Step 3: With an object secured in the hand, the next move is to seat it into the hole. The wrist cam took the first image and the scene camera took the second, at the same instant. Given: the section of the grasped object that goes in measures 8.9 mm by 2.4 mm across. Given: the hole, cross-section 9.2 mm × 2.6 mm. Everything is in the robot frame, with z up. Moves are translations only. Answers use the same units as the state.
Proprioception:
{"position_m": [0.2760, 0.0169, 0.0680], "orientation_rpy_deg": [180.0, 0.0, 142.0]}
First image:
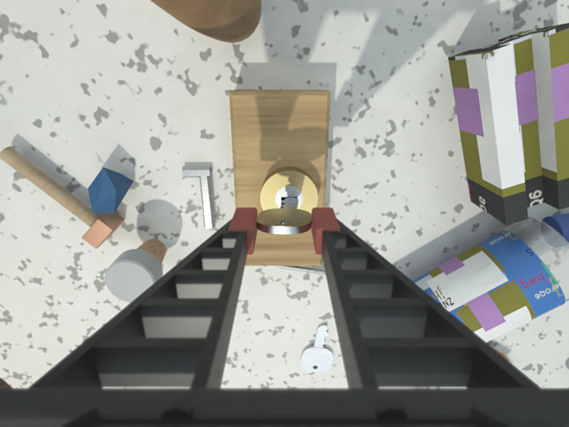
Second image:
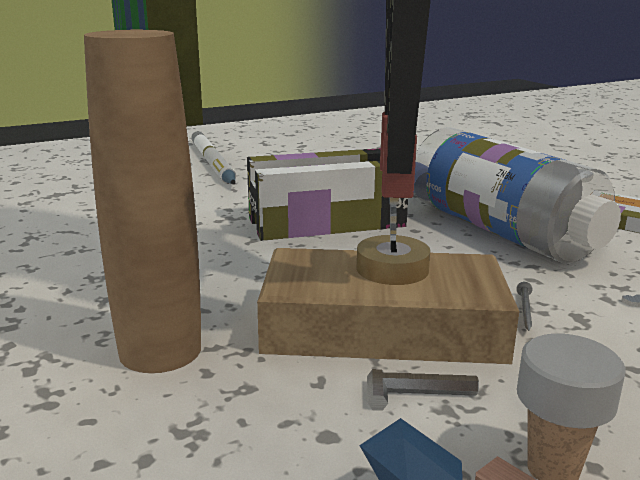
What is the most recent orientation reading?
[180.0, 0.0, 142.0]
